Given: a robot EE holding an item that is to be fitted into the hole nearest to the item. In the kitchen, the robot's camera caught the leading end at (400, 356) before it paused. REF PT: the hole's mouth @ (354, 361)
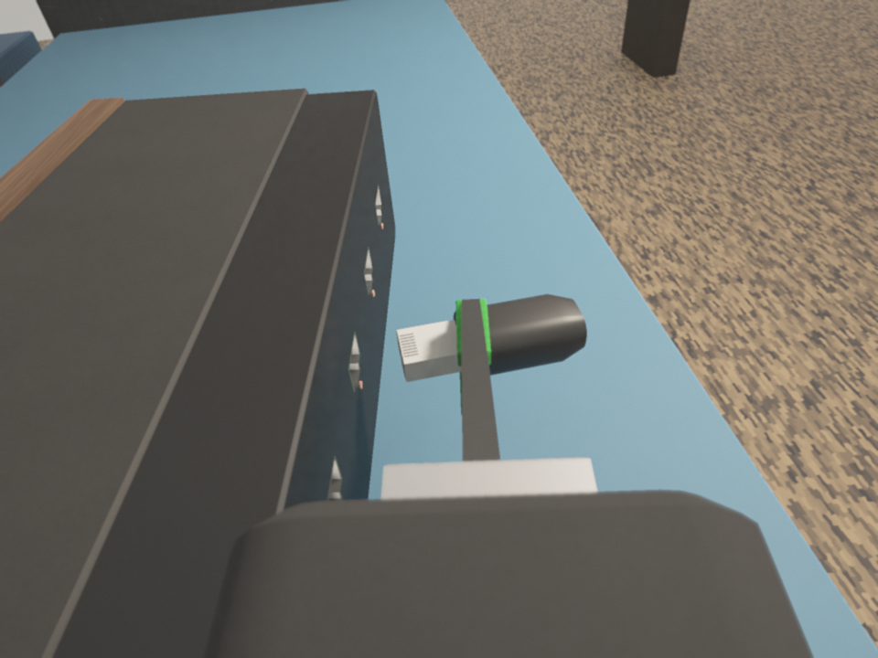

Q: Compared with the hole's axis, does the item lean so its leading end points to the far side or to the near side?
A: near side
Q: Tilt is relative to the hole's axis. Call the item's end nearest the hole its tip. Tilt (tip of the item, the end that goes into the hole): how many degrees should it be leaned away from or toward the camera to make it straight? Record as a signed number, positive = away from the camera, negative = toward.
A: 9°
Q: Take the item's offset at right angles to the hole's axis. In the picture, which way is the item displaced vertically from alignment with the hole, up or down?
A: Up
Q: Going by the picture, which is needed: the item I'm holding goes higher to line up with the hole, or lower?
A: lower
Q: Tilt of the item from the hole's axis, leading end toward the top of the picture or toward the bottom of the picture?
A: down
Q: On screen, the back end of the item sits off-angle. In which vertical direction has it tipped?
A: Up
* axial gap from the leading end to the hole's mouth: 11.5 mm
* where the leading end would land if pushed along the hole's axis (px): (354, 358)
